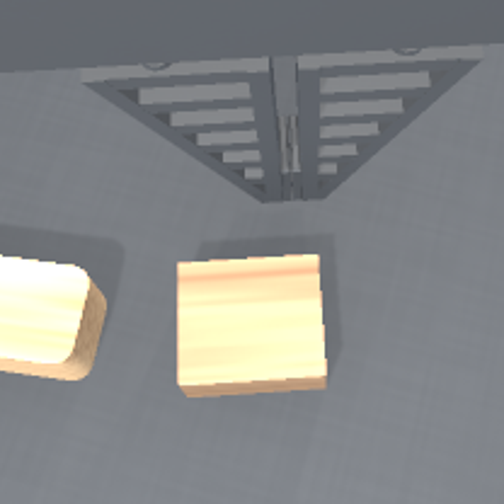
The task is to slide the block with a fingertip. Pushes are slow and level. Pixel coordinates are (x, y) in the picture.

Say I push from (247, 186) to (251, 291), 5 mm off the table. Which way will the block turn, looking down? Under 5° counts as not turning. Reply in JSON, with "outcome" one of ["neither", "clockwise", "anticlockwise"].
{"outcome": "neither"}
